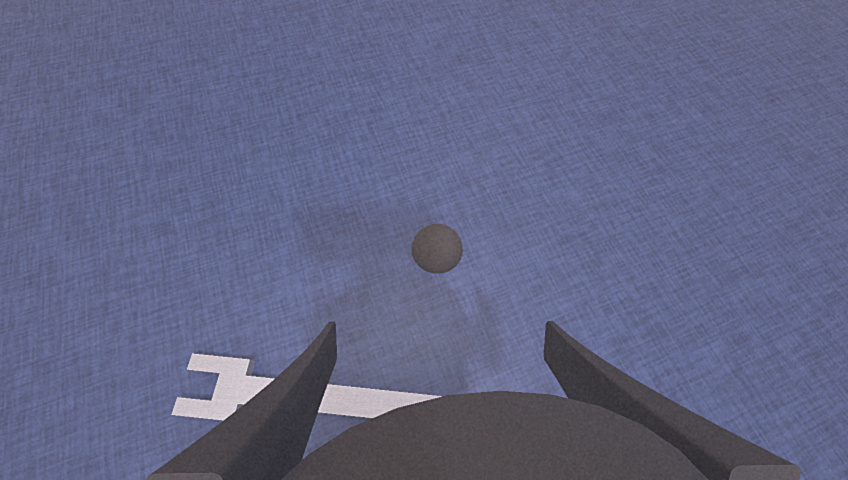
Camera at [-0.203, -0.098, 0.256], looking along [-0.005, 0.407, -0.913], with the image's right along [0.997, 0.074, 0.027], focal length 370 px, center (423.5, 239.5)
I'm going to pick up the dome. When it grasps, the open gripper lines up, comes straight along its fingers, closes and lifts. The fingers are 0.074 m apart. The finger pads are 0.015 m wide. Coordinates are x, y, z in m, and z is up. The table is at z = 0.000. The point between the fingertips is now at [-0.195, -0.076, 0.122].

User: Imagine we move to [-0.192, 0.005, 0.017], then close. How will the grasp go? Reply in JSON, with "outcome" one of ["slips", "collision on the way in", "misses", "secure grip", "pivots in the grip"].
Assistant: {"outcome": "slips"}

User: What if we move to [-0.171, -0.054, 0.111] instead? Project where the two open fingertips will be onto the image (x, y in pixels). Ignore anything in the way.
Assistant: [408, 294] and [588, 294]

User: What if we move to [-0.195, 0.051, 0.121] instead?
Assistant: [380, 79] and [529, 81]

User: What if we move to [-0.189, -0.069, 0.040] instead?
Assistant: [375, 352] and [506, 351]

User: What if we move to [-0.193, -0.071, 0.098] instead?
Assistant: [354, 337] and [530, 336]
